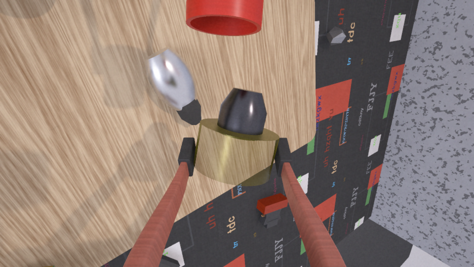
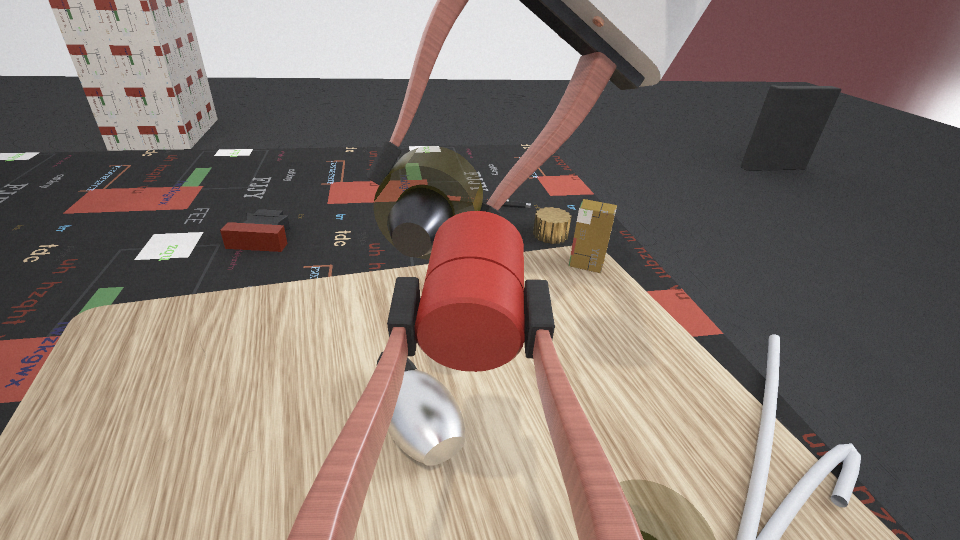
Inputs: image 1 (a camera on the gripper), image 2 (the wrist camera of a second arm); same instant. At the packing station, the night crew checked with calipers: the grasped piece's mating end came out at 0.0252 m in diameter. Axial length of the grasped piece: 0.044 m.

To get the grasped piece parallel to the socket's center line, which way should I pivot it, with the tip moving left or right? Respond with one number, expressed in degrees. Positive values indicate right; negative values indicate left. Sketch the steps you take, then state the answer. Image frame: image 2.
Tip at (411, 240)
30 mm back along its center line: (429, 205)
If it were straight, that would be at (423, 198)
The difference has a component of 6.8 px right
At about 2.33 px/mm, that's 6.8 / 2.33 = 2.9 mm
Its rear end leans asin(2.9 / 30) = 6° that way, so its tip points left
Answer: 6
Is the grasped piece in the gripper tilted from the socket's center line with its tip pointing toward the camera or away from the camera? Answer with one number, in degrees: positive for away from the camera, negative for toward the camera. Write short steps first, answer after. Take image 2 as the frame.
Tip at (411, 240)
30 mm back along its center line: (429, 205)
If it were straight, that would be at (423, 198)
The difference has a component of 5.7 px away from the camera
At about 1.94 px/mm, that's 5.7 / 1.94 = 2.9 mm
Its rear end leans asin(2.9 / 30) = 6° that way, so its tip points toward the camera
Answer: -6
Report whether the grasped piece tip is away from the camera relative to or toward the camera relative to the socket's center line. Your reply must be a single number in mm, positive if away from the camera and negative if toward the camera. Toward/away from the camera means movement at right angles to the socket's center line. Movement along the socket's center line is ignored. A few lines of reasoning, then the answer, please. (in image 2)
Image 2: tip at (411, 240), socket at (478, 248)
Image 1: tip at (247, 90), socket at (223, 26)
Let g be the gap along the axis, d the offset away from image 2's camera, and s the offset to the right in image 2
s ≈ -23.4 mm
In image 2 it looks 0.4 mm out along the axis: 0.62 g - 0.78 d - 0.1 s = 0.4
In image 1 it looks 29.2 mm out along the axis: 0.97 g + 0.23 d - 0.09 s = 29.2
Solving: g = 23.0 mm, d = 20.8 mm
Answer: 20.8
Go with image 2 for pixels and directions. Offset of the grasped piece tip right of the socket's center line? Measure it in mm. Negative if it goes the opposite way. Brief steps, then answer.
Tip at (411, 240), socket at (478, 248)
Gap along the axis ≈ 23.1 mm
Pushed straight in, it lands at (399, 280)
Its miss has a component of 70.6 px left
Scale that way ≈ 3.02 px/mm
Offset = 70.6 / 3.02 = 23.4 mm
Answer: -23.4
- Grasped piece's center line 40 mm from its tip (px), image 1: (233, 161)
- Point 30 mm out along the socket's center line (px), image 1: (219, 105)
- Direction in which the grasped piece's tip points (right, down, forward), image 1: [0.19, -0.96, -0.22]
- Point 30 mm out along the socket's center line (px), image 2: (483, 198)
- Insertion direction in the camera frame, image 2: [-0.07, 0.65, -0.75]
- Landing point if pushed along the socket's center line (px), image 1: (251, 44)
